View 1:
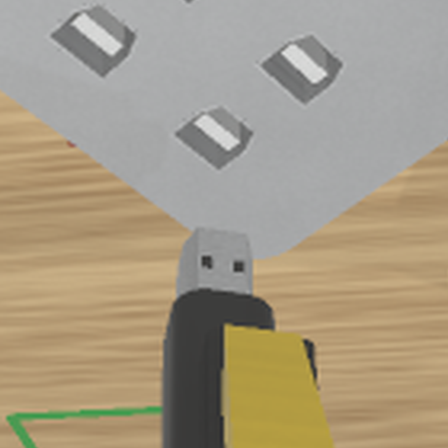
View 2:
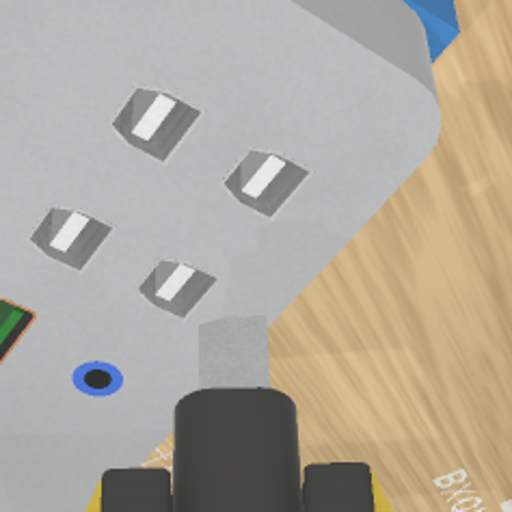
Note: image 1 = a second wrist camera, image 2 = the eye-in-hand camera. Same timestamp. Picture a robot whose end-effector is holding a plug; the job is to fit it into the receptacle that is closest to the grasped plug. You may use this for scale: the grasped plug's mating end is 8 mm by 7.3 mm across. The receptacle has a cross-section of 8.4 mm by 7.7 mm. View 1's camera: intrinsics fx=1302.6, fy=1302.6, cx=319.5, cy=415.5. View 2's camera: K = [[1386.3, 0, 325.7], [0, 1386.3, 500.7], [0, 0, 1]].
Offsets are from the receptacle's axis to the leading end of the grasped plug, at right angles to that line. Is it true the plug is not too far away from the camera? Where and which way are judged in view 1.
Yes
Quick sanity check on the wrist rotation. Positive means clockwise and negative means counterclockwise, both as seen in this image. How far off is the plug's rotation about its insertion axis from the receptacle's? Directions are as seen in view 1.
-34°
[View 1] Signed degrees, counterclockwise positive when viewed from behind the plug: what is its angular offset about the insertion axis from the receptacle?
+34
